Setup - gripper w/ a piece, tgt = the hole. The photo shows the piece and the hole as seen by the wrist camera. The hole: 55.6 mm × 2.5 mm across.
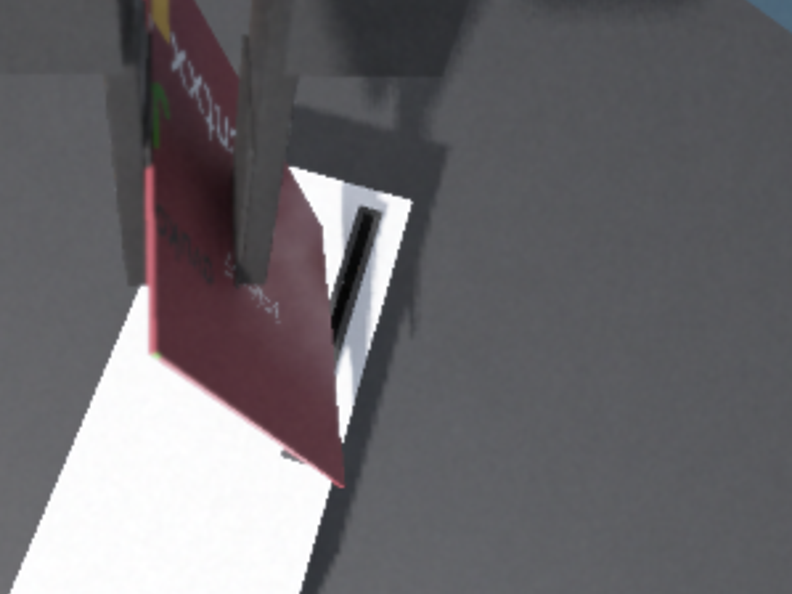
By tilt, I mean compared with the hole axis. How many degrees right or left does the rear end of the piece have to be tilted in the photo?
18° right.

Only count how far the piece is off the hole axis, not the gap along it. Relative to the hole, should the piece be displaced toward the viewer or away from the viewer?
Away from the viewer

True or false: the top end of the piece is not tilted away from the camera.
True

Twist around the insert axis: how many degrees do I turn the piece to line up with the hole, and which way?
20°, clockwise

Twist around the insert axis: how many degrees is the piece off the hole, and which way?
20°, counterclockwise
